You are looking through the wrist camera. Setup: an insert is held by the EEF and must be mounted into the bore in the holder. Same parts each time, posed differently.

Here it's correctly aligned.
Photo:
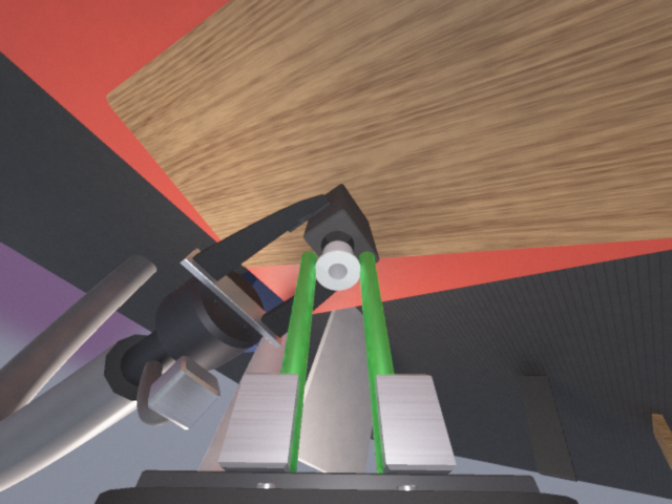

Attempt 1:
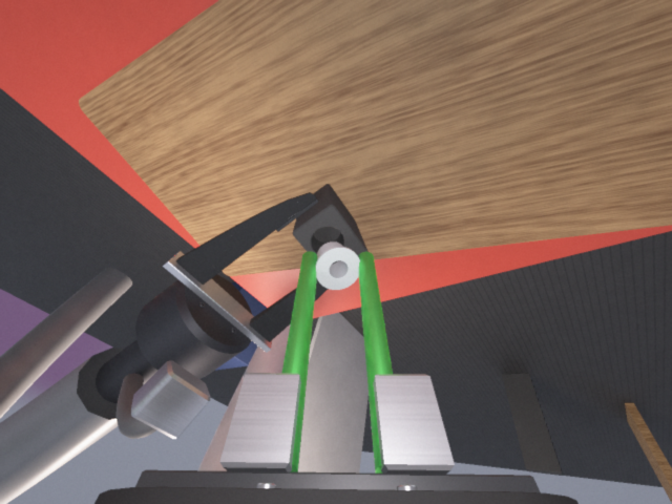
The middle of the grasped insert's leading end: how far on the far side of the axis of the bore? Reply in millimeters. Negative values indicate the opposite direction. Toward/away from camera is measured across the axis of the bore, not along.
4.0

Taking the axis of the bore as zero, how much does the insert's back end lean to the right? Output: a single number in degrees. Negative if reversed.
8.5

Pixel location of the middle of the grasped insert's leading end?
[331, 256]

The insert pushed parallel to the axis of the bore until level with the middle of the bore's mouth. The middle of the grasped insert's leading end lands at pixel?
[330, 247]

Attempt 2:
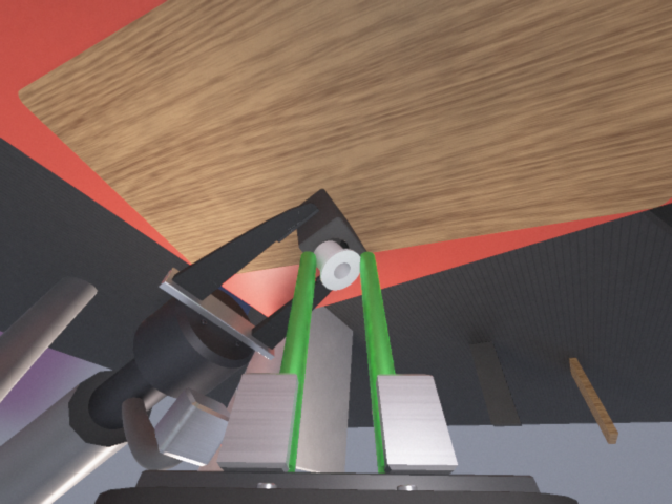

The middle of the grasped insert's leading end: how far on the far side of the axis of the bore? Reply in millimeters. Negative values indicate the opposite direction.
-7.4

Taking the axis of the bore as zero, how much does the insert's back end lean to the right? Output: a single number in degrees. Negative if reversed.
15.5

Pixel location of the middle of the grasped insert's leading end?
[327, 254]

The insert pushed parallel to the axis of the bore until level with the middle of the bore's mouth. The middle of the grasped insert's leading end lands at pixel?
[324, 246]

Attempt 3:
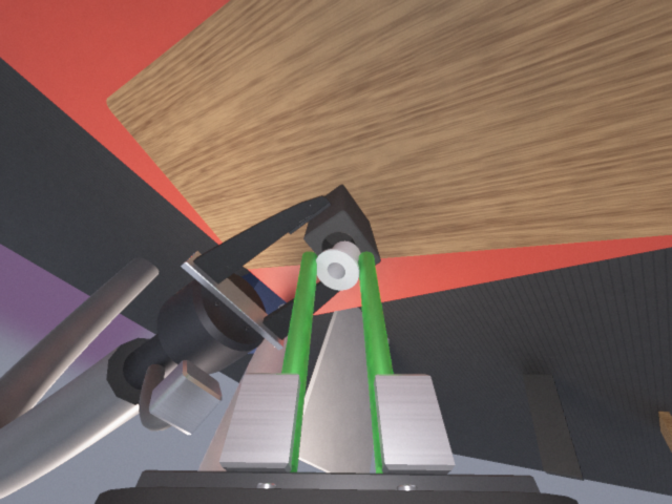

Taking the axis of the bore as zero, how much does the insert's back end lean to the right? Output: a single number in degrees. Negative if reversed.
-17.7

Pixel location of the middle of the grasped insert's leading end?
[346, 255]

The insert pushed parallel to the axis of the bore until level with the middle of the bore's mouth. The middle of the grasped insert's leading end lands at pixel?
[345, 247]

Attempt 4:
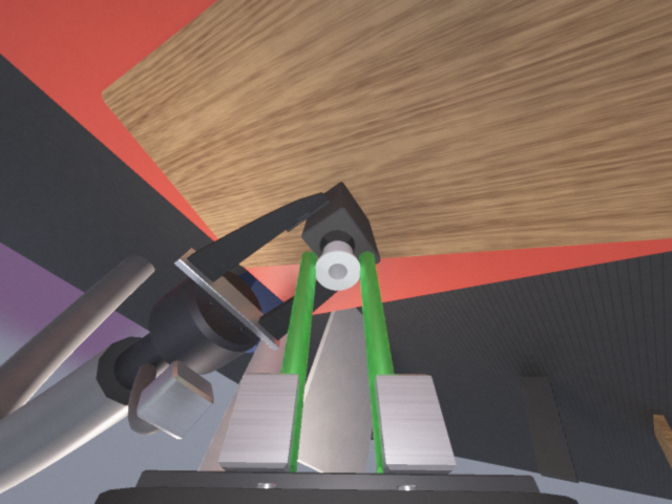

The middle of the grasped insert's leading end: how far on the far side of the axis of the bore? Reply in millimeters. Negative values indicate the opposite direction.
3.0

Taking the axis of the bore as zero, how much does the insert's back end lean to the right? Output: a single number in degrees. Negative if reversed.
0.4

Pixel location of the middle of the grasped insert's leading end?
[337, 254]

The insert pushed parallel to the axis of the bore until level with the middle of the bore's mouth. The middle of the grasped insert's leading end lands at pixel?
[337, 250]

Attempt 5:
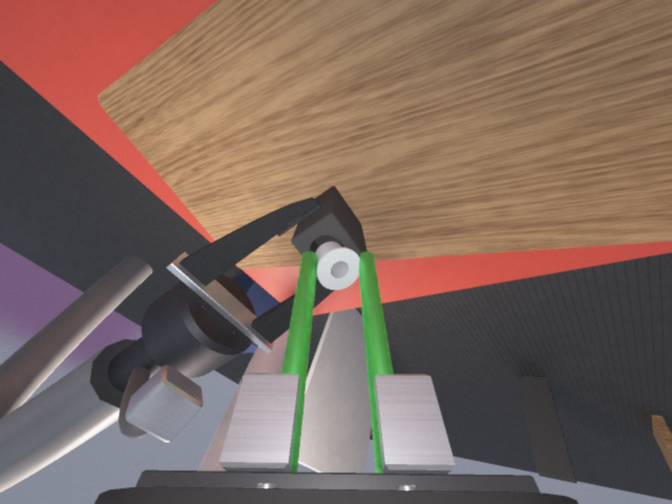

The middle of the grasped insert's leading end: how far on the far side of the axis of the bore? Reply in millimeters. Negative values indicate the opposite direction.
-0.2

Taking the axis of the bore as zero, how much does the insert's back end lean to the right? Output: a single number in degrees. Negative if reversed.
17.9

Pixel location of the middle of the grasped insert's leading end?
[329, 255]

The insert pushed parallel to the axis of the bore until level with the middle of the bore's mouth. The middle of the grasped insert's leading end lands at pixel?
[330, 251]

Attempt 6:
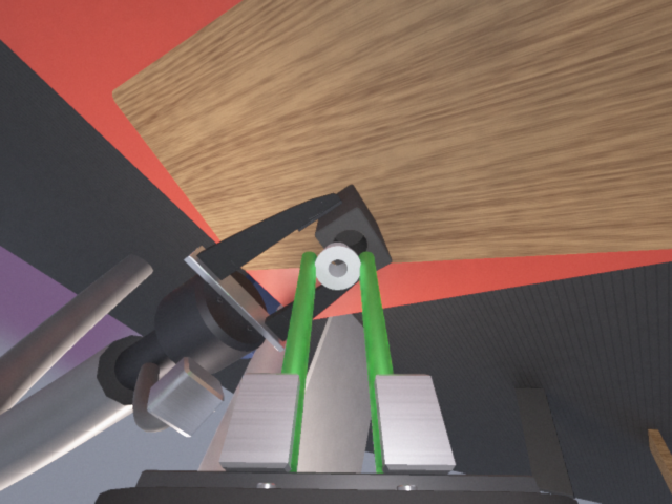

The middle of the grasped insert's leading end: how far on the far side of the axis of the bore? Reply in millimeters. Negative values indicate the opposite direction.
4.1

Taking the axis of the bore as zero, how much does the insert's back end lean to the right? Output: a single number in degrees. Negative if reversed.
1.5

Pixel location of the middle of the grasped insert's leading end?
[337, 257]

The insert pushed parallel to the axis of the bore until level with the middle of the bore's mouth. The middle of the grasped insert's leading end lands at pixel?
[337, 252]

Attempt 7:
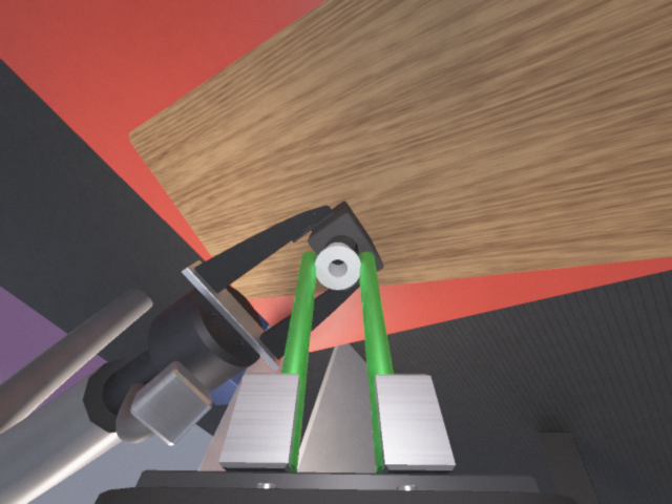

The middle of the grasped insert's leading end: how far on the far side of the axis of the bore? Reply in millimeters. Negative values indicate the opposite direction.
0.4

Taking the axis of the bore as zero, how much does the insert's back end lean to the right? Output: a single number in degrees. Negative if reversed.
0.0

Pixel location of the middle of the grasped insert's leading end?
[337, 257]

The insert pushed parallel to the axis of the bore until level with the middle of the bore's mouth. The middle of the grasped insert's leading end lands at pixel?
[338, 252]
